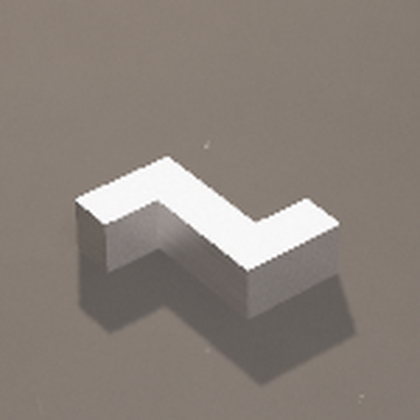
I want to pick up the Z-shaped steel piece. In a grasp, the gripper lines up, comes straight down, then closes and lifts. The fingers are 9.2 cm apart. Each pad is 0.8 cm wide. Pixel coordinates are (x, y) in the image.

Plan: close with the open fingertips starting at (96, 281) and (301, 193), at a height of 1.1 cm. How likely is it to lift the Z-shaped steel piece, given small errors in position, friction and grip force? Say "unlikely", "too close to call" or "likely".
likely
